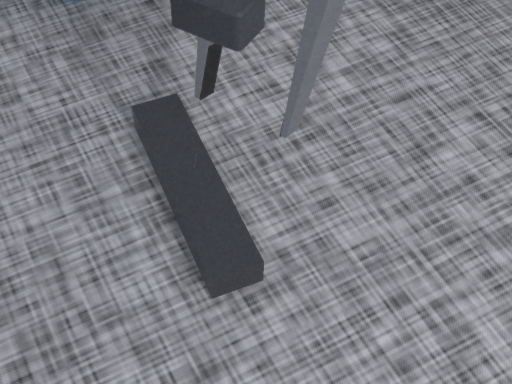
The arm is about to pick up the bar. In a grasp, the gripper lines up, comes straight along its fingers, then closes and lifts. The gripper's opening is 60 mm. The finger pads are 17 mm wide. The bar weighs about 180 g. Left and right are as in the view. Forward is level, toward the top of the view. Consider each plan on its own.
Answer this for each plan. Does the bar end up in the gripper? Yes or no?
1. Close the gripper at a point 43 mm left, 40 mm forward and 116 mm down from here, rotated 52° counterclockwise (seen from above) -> Yes
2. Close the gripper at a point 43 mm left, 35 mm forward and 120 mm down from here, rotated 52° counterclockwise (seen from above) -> Yes
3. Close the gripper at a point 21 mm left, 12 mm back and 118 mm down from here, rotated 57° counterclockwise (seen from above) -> Yes
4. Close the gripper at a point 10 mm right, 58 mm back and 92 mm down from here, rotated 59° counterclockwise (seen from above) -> No
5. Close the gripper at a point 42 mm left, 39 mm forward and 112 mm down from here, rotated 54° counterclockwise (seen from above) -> Yes
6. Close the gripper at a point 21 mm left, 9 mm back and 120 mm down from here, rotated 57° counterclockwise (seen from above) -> Yes
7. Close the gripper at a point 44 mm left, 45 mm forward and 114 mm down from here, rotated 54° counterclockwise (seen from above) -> Yes
